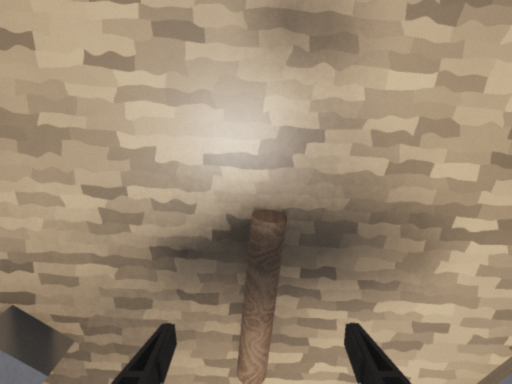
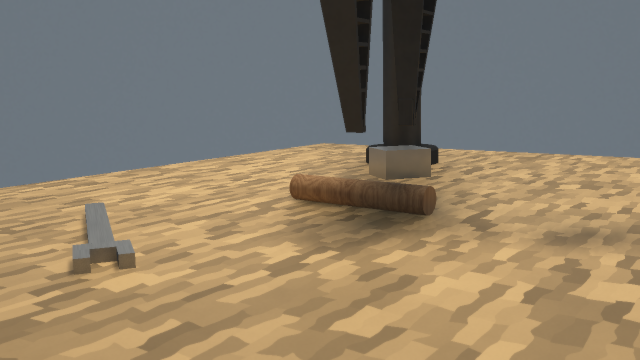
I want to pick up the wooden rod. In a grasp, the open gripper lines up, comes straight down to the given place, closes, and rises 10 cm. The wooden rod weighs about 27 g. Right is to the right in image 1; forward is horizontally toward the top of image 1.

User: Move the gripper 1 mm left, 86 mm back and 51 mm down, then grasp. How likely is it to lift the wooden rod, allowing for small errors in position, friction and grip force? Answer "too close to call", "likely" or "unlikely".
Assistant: too close to call

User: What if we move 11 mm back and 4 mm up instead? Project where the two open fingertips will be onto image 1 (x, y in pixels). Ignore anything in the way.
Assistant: (175, 358) and (344, 358)

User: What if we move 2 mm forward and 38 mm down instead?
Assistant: (191, 283) and (326, 282)
